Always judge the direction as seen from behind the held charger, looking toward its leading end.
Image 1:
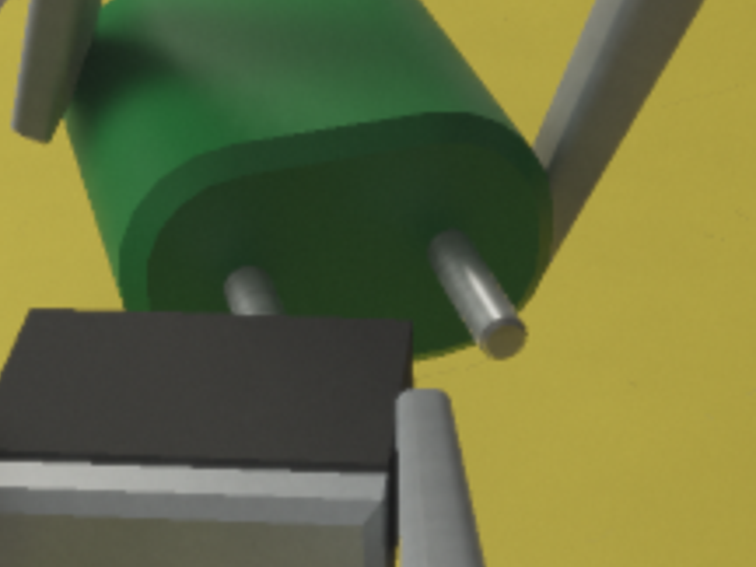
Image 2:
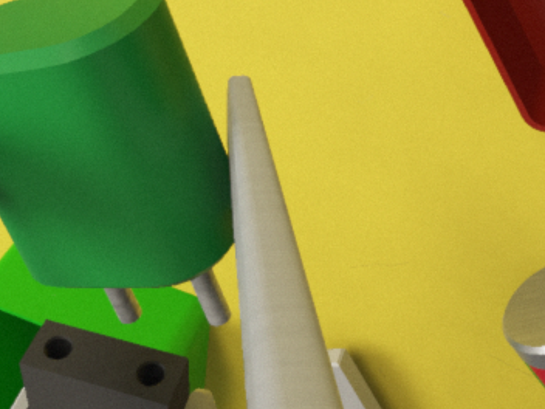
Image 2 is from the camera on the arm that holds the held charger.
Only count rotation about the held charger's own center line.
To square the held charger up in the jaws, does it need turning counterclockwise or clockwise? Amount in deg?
24° counterclockwise

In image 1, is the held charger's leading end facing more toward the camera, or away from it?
Toward

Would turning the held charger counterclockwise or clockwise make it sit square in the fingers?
Counterclockwise
